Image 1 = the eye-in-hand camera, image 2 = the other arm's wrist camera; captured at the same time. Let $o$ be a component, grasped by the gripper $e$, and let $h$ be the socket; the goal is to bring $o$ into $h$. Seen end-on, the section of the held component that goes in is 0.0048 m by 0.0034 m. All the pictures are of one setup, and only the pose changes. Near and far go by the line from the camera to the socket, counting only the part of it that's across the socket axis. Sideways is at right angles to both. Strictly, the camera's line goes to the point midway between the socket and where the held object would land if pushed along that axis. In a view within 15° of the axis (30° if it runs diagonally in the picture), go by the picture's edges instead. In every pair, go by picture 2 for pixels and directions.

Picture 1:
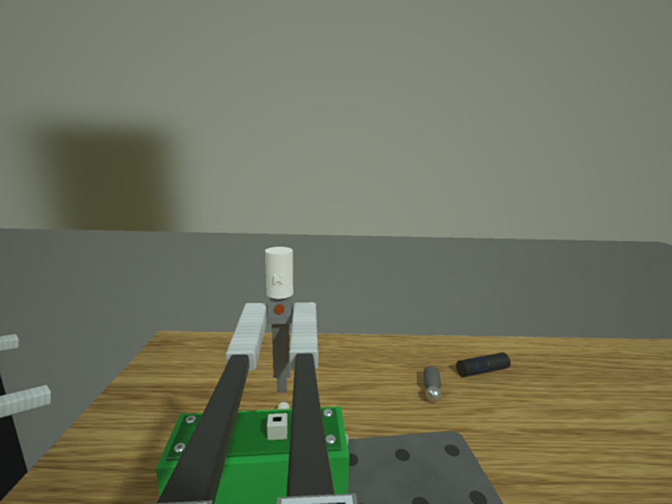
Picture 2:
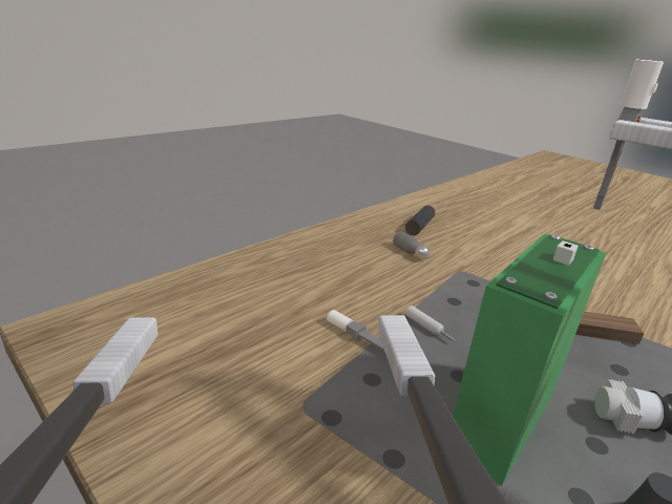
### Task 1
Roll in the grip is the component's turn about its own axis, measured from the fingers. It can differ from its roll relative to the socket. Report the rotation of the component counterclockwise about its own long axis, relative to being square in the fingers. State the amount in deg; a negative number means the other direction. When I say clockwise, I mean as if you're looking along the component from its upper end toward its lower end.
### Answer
0
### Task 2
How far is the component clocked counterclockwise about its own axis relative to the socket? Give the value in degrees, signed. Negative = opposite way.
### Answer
-1

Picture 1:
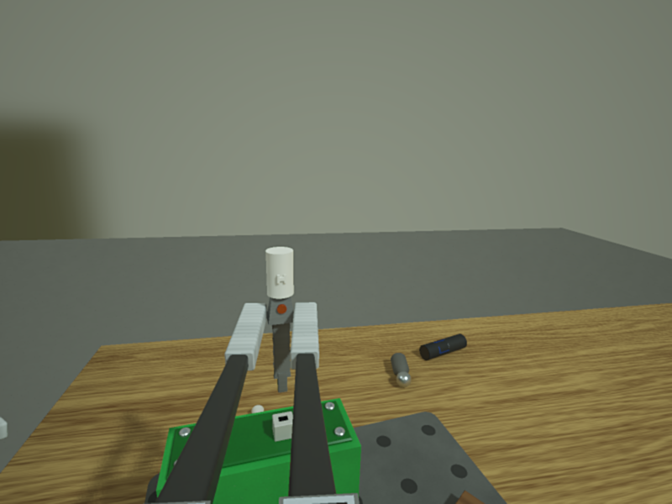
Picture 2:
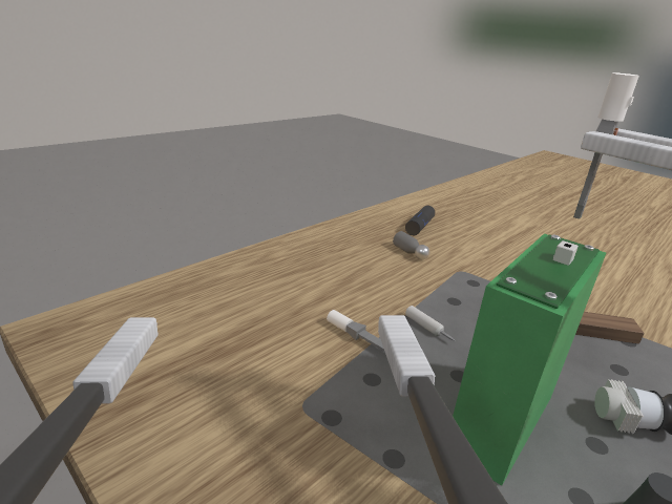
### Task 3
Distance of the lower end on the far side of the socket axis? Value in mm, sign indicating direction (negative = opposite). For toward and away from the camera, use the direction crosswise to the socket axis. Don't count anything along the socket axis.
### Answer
0
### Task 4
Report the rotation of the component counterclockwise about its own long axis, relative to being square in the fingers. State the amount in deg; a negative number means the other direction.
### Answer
12
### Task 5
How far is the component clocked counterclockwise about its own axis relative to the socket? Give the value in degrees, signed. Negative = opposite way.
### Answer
0

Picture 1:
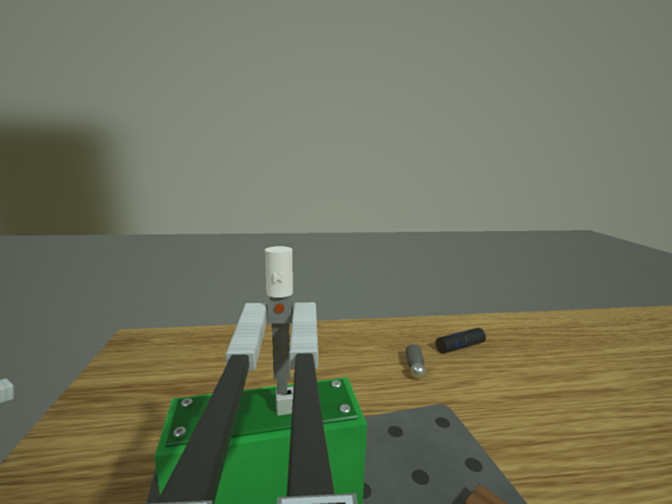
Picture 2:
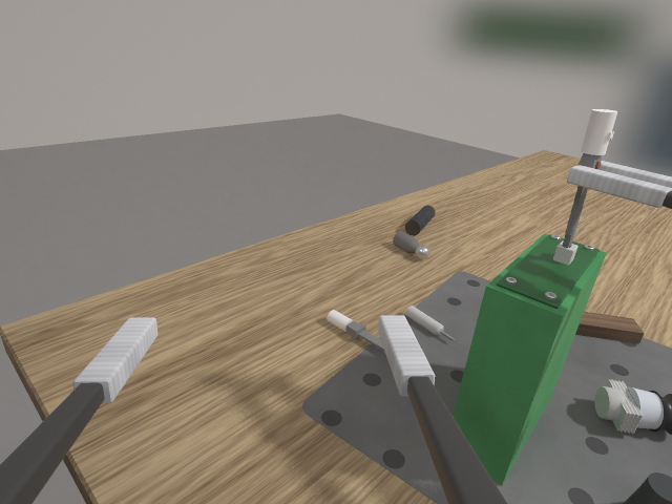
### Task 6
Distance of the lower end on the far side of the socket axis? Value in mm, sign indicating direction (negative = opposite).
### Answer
-2
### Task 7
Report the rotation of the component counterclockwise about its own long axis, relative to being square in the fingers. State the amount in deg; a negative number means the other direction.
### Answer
0
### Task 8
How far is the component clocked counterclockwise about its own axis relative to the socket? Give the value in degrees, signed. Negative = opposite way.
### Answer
-9
